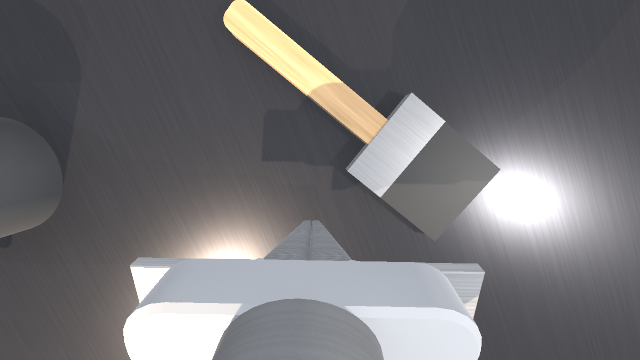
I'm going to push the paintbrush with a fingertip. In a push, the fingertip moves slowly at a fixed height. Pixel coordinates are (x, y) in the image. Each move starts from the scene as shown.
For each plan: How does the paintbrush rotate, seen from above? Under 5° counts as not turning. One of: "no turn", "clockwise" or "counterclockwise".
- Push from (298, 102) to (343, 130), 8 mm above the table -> no turn
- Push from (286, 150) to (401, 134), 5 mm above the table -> no turn
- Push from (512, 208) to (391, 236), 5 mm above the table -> clockwise
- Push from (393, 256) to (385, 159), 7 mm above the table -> counterclockwise
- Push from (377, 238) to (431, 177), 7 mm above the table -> counterclockwise
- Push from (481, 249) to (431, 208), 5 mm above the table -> no turn
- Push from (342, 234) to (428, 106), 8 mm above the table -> counterclockwise
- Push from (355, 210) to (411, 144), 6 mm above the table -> counterclockwise
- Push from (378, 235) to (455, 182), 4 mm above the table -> counterclockwise
